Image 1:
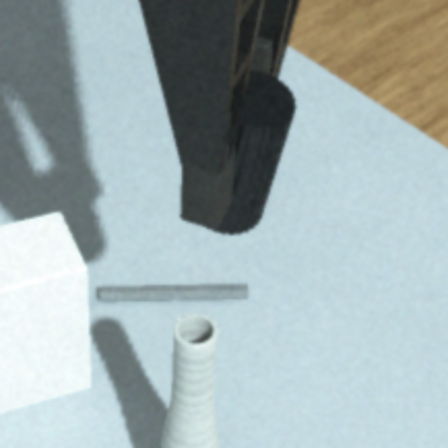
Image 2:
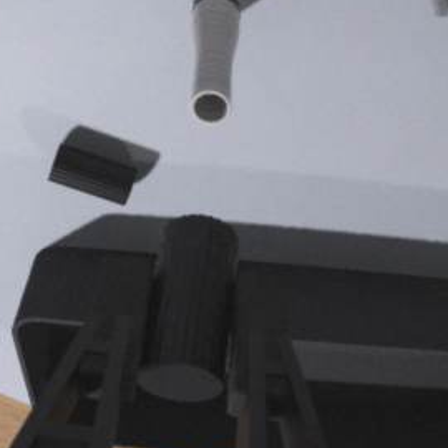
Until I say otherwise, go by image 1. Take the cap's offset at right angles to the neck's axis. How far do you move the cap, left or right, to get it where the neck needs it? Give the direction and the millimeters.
5.0 mm left

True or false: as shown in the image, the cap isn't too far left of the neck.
True

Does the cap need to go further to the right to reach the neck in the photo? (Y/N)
N

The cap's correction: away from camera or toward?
Away from the camera.

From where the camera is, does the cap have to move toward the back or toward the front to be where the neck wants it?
back

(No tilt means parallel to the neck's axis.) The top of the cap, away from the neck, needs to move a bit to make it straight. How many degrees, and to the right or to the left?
8° to the left

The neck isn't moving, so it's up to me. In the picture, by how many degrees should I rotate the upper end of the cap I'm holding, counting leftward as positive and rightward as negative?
8°

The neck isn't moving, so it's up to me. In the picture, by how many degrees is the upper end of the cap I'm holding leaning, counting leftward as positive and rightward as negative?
-8°

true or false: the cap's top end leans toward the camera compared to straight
true
